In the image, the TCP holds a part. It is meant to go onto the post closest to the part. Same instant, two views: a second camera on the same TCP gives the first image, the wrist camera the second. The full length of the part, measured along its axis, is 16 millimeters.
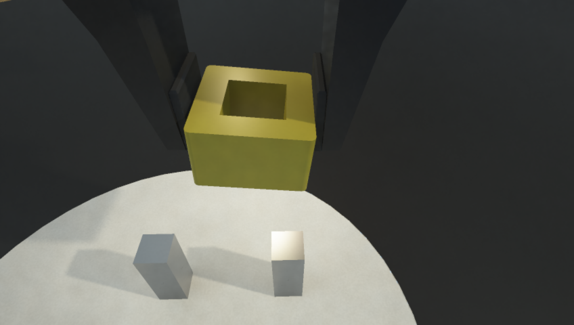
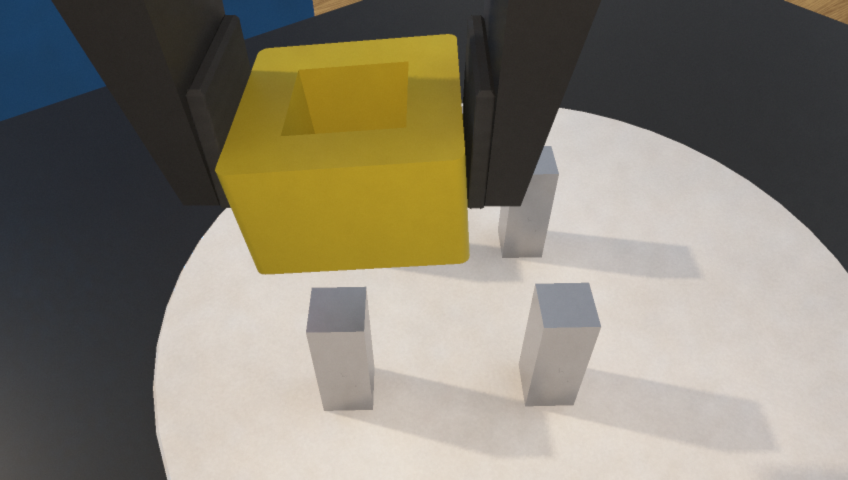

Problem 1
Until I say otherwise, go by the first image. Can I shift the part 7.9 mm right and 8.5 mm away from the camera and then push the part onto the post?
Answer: No. That move goes the wrong way. Tilt the part's rear end 5.0° left, pivoting on its lower end. Move the part 7.9 mm right and 8.5 mm toward the camera. Then push it straight on.

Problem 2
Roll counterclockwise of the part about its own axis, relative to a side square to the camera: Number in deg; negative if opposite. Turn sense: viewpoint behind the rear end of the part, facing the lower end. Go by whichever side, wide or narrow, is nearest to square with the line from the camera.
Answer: -4.0

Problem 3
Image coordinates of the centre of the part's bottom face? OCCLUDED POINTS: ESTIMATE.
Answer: (255, 150)

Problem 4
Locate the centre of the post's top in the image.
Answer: (287, 245)

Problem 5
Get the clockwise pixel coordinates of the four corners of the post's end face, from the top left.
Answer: (271, 231), (302, 231), (304, 259), (271, 260)

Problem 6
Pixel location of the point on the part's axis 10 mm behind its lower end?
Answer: (255, 120)

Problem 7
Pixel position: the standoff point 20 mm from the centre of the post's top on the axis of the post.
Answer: (287, 208)

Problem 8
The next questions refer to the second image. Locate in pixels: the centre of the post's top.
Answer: (337, 308)

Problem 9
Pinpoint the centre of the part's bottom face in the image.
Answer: (368, 198)

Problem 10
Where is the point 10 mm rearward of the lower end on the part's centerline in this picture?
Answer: (357, 139)

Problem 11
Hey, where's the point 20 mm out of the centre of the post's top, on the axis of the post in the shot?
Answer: (325, 233)

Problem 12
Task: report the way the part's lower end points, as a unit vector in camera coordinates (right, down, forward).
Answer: [0.08, 0.69, 0.72]

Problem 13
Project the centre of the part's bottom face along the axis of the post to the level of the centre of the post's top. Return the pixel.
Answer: (380, 343)

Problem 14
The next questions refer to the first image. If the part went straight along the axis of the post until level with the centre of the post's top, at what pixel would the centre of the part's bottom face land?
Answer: (262, 225)

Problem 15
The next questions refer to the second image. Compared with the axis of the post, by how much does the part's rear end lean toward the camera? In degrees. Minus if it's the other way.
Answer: -1.0

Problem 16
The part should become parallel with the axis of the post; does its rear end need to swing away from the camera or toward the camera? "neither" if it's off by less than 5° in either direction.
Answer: neither
